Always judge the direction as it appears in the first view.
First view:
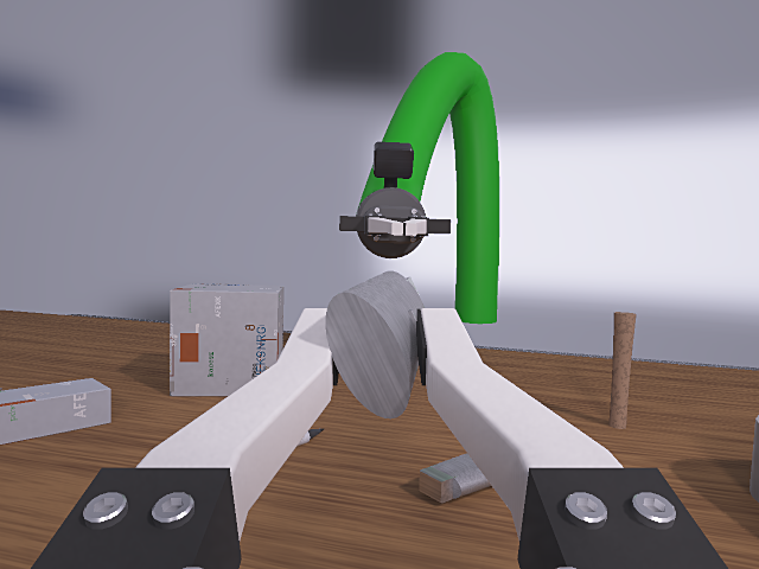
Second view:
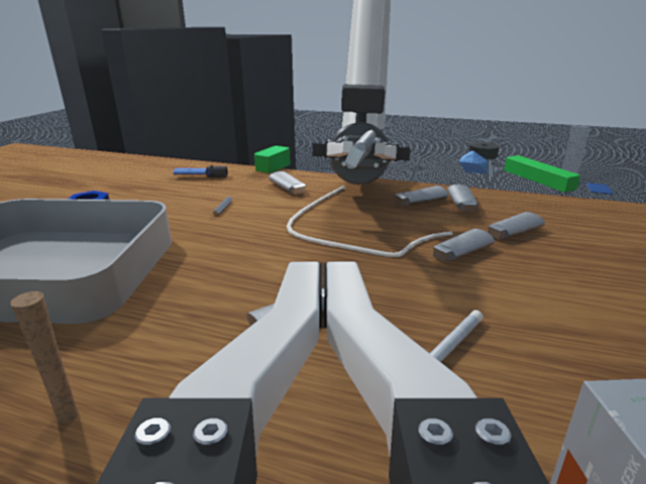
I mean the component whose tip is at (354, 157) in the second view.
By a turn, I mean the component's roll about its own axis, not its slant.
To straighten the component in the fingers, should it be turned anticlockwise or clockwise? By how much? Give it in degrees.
26 deg clockwise
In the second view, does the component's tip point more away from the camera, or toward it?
toward
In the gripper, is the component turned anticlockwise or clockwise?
anticlockwise
